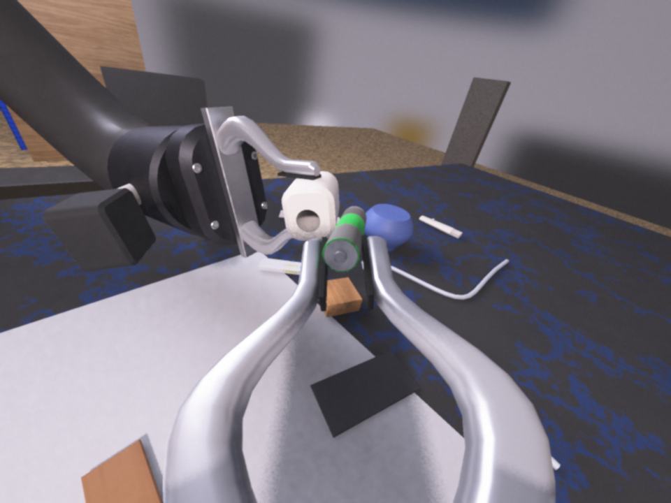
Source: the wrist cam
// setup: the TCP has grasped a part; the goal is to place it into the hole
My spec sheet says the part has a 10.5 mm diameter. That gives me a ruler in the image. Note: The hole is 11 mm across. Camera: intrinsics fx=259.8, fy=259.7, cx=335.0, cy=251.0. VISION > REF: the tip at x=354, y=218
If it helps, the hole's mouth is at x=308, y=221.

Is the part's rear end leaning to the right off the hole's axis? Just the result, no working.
no
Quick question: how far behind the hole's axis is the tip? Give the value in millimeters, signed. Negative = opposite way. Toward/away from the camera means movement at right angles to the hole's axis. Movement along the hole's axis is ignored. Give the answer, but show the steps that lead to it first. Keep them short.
Tip at x=354, y=218, hole at x=308, y=221
Gap along the axis ≈ 0.9 mm
Pushed straight in, it lands at x=354, y=217
Its miss has a component of 14.2 px toward the viewer
Scale that way ≈ 2.08 px/mm
Offset = 14.2 / 2.08 = 6.8 mm
So: -6.8
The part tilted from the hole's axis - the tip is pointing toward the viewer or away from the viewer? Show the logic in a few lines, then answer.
If it were straight, the part would be seen about 22° from end-on
It's seen about 15° from end-on
Its rear end leans 22 - 15 = 7° toward the viewer, so its tip points away from the viewer
So: away
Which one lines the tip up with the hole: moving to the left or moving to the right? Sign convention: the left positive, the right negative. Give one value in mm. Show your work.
Tip at x=354, y=218, hole at x=308, y=221
Gap along the axis ≈ 0.9 mm
Pushed straight in, it lands at x=354, y=217
Its miss has a component of 44.4 px to the right
Scale that way ≈ 2.25 px/mm
Offset = 44.4 / 2.25 = 19.7 mm
So: 19.7
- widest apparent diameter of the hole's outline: 25 px
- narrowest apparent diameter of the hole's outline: 22 px
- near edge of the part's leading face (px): x=357, y=206
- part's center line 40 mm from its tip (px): x=342, y=250
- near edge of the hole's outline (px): x=310, y=209
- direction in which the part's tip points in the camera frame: [0.16, -0.36, 0.92]
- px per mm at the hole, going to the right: 2.2
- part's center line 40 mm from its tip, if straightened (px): x=353, y=268
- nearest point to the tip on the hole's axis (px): x=307, y=221
